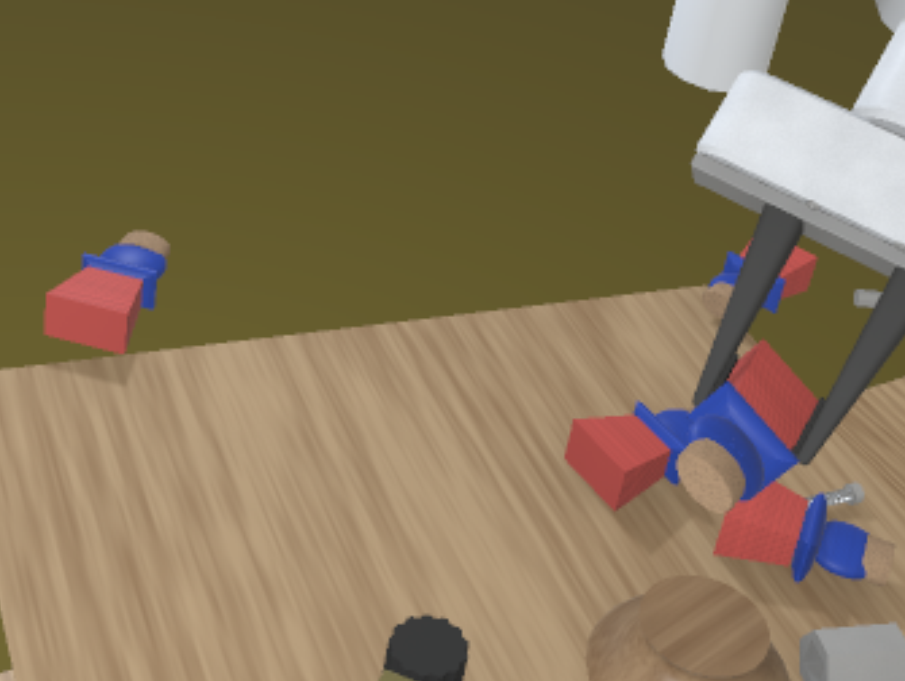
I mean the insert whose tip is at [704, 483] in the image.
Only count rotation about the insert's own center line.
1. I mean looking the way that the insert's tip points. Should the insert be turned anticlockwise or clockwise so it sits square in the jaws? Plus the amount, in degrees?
25 degrees clockwise
